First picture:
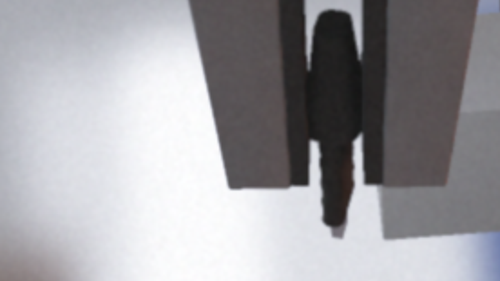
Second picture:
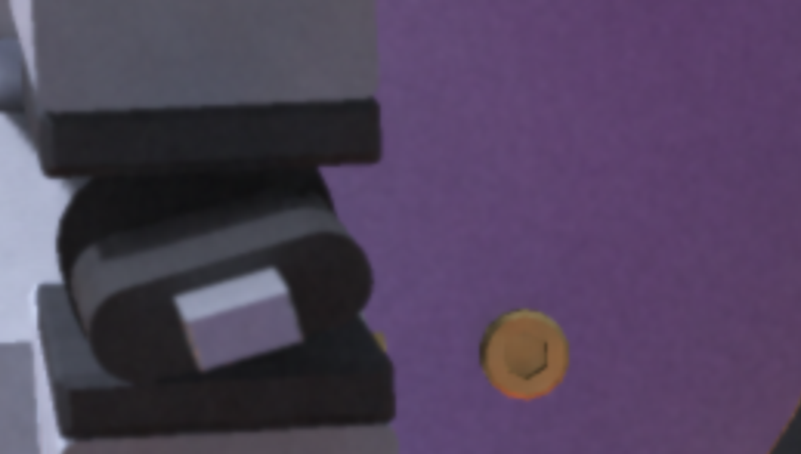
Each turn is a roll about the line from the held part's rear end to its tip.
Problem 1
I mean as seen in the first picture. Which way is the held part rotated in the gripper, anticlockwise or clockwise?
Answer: Clockwise
